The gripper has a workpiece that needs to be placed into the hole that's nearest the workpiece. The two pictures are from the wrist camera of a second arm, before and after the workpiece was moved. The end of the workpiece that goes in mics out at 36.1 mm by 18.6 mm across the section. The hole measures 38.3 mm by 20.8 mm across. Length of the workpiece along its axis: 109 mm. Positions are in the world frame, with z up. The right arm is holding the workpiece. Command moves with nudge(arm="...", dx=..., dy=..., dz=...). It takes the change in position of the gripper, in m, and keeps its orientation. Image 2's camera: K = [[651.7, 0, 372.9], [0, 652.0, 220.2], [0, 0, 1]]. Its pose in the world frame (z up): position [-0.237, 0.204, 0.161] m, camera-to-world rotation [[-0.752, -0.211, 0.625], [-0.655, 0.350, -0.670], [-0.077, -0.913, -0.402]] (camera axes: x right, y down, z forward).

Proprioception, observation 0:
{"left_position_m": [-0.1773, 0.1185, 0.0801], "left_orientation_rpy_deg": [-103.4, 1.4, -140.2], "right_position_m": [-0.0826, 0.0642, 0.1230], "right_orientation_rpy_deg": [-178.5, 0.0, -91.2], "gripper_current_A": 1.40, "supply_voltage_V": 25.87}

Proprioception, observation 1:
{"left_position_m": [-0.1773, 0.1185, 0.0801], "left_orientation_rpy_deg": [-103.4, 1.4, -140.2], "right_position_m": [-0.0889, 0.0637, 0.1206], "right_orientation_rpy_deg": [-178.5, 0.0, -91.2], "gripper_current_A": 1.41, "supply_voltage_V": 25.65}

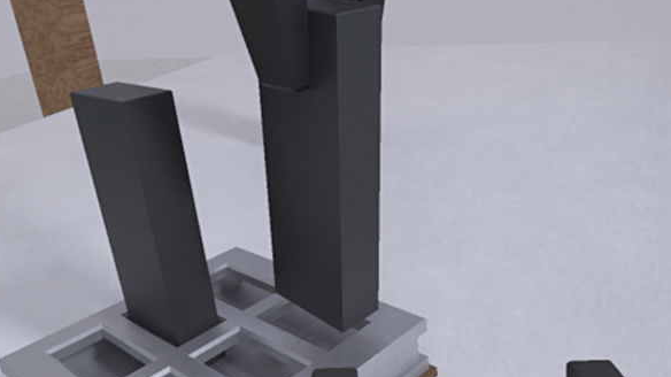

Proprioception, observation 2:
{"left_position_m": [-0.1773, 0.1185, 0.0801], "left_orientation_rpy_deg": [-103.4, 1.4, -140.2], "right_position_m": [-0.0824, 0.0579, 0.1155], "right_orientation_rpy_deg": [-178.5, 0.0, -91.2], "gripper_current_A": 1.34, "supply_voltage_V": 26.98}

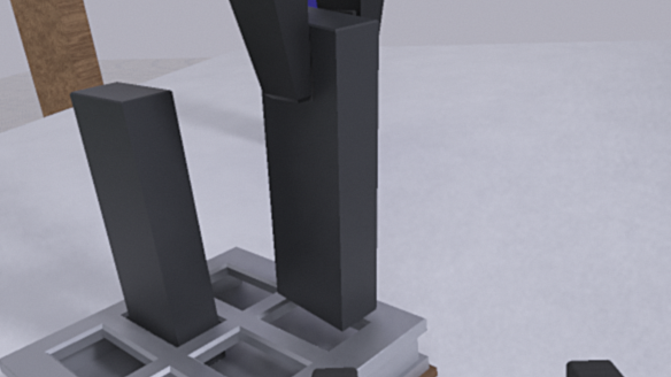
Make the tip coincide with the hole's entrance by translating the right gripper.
nudge(arm="right", dx=0.0008, dy=0.0075, dz=-0.0041)
